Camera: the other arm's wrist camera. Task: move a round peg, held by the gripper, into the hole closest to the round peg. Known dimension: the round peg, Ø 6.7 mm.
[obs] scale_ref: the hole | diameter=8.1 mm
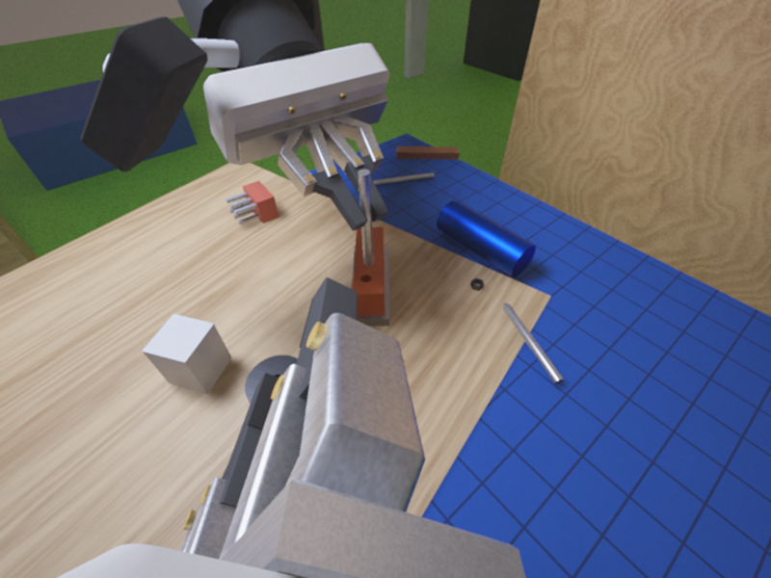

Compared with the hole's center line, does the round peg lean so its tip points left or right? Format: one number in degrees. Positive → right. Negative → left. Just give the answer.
0

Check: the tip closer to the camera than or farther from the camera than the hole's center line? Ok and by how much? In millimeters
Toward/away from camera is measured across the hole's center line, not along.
Closer, 3.9 mm

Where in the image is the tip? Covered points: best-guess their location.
(368, 266)

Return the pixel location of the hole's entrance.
(365, 278)

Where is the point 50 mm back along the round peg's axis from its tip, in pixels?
(365, 206)

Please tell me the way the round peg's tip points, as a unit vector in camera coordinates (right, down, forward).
[0.01, 0.69, 0.73]

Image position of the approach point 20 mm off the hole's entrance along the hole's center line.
(364, 258)

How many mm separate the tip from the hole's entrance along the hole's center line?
16.1 mm

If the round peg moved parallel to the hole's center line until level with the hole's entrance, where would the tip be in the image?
(369, 282)

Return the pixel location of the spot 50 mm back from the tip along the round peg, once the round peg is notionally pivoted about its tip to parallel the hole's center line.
(365, 206)
